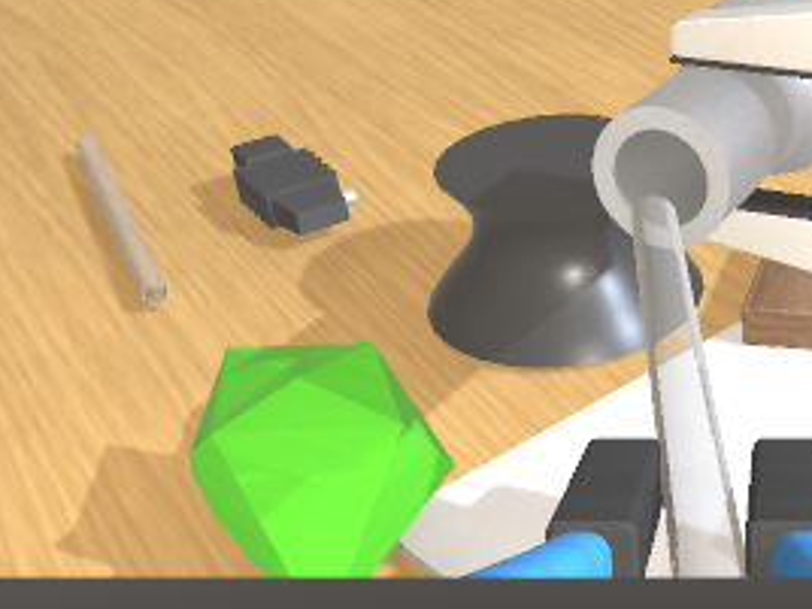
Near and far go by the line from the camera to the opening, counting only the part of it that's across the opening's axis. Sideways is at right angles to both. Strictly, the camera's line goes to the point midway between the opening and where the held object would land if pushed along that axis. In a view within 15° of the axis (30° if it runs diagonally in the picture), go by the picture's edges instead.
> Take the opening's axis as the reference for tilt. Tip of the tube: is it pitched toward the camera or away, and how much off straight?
Away, 22°
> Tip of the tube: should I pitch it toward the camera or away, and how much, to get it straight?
Toward, 22°
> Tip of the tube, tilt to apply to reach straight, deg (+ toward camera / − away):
22°
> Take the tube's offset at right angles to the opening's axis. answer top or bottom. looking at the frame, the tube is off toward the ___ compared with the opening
bottom
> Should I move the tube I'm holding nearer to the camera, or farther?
I should move it nearer.
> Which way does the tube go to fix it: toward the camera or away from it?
Toward the camera, 4.1 mm.
